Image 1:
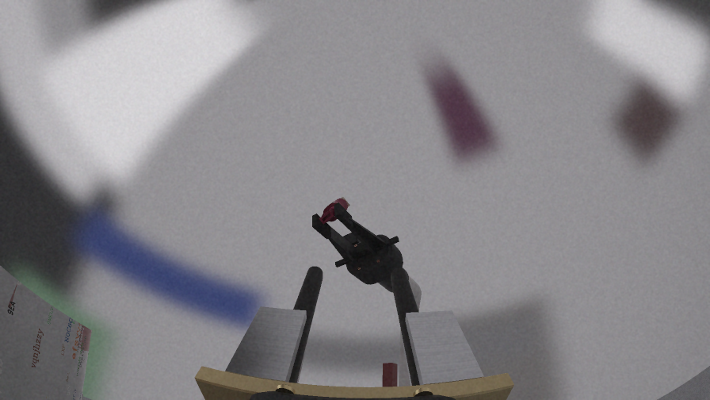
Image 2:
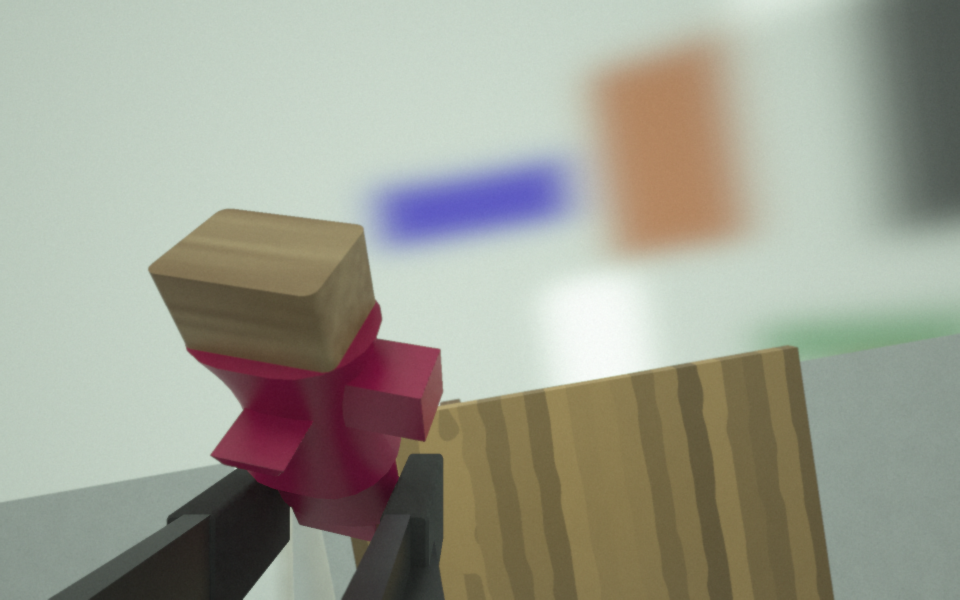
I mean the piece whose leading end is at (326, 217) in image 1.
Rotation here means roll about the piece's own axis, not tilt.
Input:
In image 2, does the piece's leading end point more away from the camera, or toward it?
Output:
away
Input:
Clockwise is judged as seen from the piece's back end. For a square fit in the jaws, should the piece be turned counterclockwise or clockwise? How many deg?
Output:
13 degrees counterclockwise
